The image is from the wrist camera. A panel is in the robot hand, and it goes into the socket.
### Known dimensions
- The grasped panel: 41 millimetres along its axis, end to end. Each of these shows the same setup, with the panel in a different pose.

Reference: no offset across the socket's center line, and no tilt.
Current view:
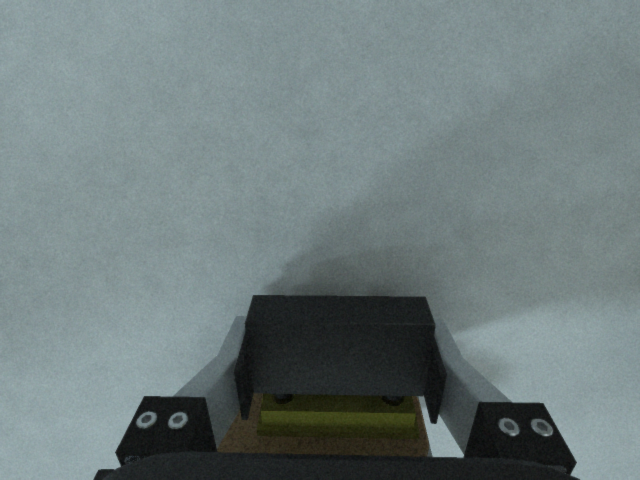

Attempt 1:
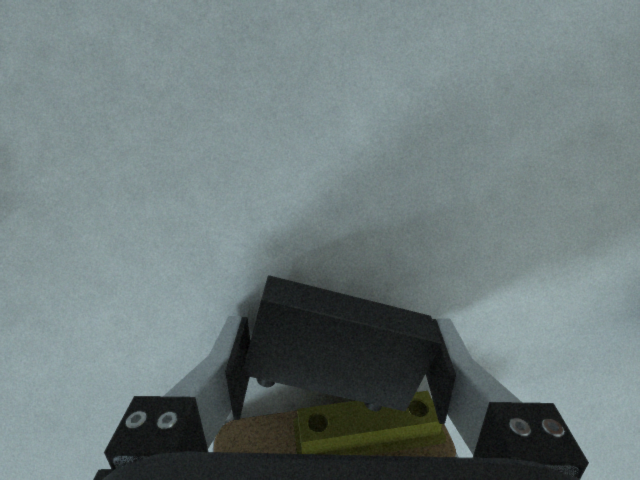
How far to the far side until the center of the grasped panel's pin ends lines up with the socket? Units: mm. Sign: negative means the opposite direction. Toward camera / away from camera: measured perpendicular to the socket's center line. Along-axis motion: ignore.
+5

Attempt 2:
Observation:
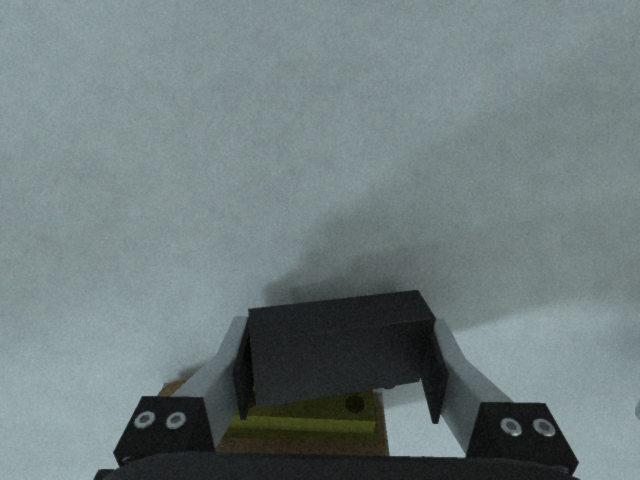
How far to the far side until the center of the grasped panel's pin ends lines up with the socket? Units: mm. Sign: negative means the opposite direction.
0

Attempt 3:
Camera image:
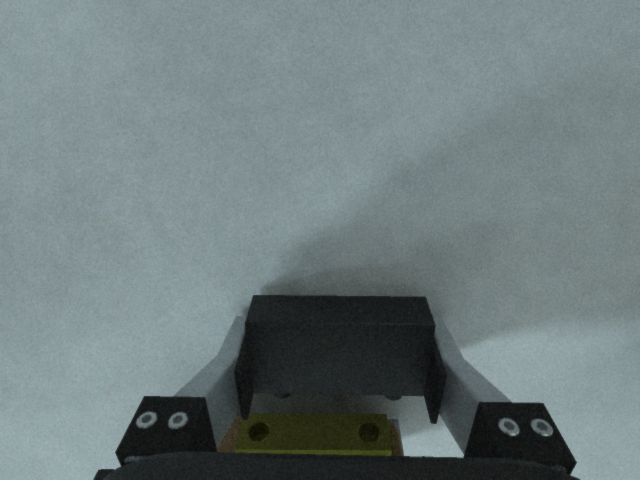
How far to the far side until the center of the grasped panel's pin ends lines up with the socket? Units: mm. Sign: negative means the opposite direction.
-8

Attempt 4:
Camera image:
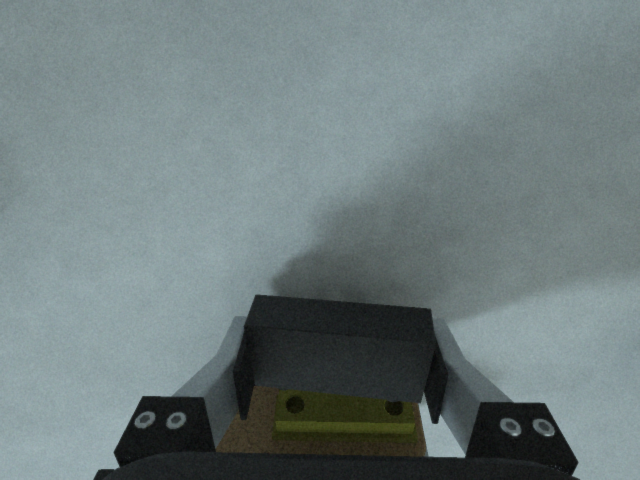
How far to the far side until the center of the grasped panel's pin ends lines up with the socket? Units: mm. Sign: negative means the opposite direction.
+4

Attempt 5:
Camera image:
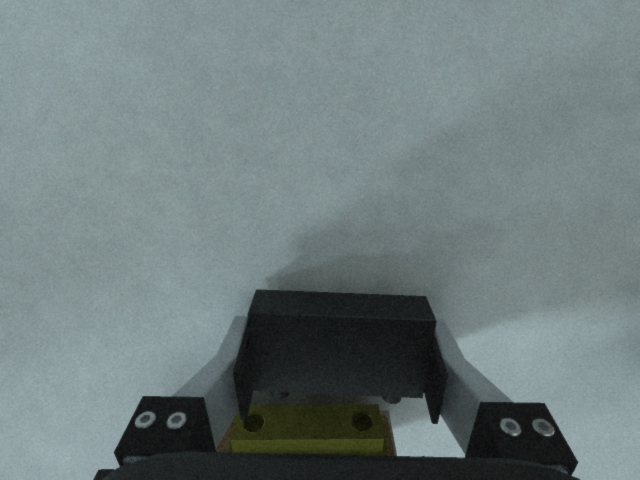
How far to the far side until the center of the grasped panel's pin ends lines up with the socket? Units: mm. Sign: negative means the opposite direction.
-2

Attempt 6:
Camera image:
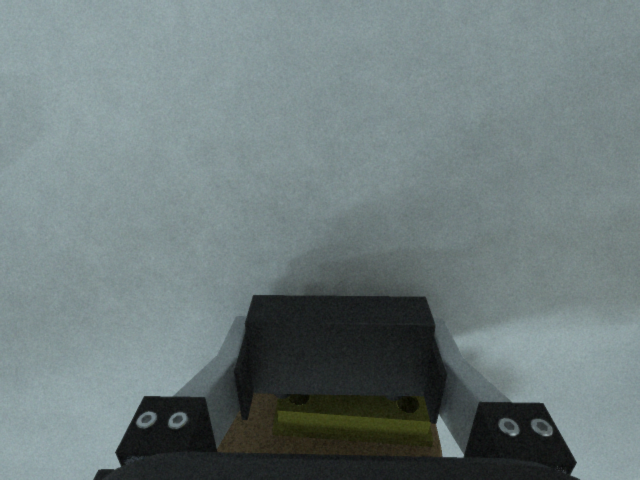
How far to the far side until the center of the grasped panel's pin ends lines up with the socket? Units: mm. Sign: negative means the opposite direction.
+1
